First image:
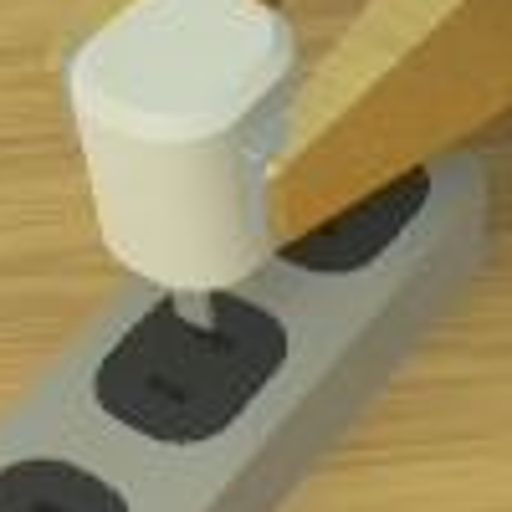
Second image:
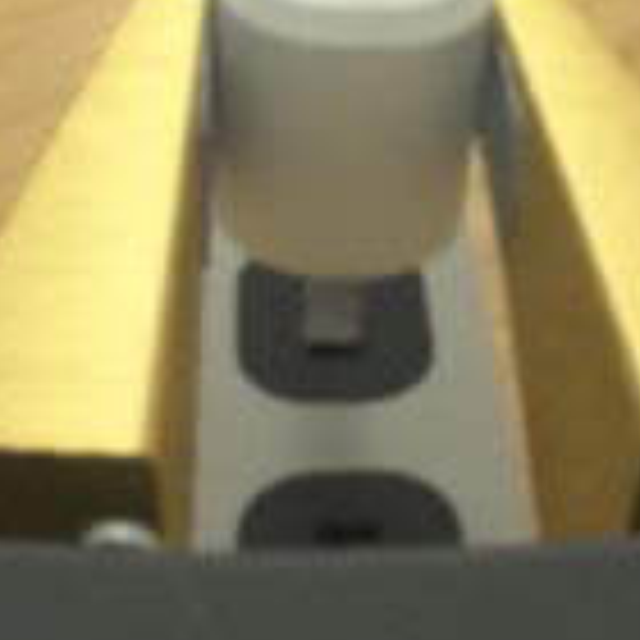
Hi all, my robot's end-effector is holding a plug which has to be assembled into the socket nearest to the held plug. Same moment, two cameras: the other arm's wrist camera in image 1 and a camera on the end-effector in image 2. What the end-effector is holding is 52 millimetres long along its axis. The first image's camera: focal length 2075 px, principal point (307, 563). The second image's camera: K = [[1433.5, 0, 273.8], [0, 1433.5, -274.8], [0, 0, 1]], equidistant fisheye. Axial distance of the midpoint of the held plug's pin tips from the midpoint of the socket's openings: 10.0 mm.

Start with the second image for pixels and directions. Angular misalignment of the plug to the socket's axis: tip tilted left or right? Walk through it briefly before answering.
Tip at (328, 303)
30 mm back along its center line: (343, 112)
If it were straight, that would be at (334, 114)
The difference has a component of 9.0 px right
At about 8.96 px/mm, that's 9.0 / 8.96 = 1.0 mm
Its tail end leans asin(1.0 / 30) = 2° that way, so its tip points left
Answer: left

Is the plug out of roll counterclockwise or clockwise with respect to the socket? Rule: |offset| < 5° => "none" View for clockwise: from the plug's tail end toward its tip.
none

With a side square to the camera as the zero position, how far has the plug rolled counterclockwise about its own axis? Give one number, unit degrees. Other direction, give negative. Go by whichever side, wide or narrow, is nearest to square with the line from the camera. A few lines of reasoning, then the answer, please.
Across its tip, its midline runs from (303, 303) to (354, 303)
Square to the camera, that would run from (303, 301) to (354, 305)
So it's rolled about 5° counterclockwise
Answer: +5

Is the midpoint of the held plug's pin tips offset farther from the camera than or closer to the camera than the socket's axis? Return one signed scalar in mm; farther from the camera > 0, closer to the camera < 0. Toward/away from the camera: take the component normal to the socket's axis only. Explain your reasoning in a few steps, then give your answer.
The second image: tip at (328, 303), socket at (332, 315)
The first image: tip at (220, 295), socket at (191, 363)
Let g be the gap along the axis, d the offset away from the second image's camera, and s the offset to the right in the second image
s ≈ -0.6 mm
In the second image it looks 1.5 mm out along the axis: 0.7 g + 0.71 d = 1.5
In the first image it looks 10.1 mm out along the axis: 0.64 g - 0.52 d + 0.57 s = 10.1
Solving: g = 10.0 mm, d = -7.8 mm
Answer: -7.8

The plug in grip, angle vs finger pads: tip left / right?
left

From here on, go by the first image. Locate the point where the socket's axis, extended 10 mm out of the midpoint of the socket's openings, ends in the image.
(185, 323)

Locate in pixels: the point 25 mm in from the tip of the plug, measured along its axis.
(201, 185)

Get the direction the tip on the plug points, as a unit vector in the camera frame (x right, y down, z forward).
[0.08, 0.56, 0.82]

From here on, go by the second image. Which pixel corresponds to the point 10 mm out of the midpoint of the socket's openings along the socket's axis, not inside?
(334, 261)

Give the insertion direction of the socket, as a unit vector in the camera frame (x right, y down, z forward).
[0.00, 0.93, 0.37]

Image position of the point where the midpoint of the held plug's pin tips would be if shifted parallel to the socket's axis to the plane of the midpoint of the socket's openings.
(326, 357)

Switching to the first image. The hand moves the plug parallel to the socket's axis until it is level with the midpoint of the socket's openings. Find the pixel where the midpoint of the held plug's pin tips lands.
(224, 335)

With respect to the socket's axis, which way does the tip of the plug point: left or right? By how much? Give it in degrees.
2° right
